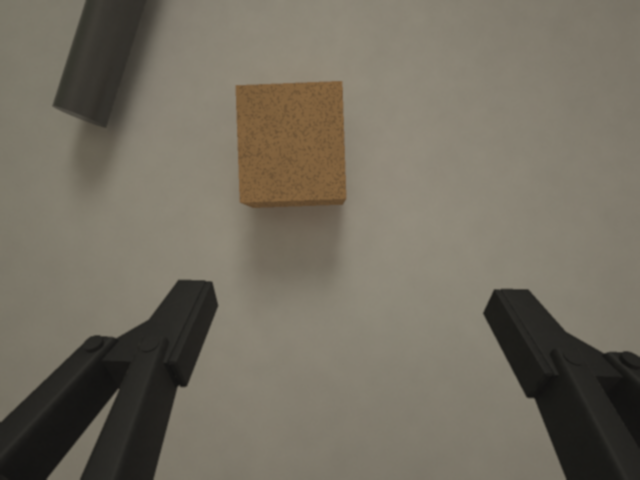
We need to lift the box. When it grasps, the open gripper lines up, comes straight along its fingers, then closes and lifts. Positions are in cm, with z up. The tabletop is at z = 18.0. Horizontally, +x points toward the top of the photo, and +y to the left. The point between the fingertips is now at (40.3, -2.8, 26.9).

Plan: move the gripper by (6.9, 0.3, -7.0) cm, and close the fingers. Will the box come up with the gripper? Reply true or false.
false

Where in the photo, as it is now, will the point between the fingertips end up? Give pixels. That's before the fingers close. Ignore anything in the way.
(335, 153)
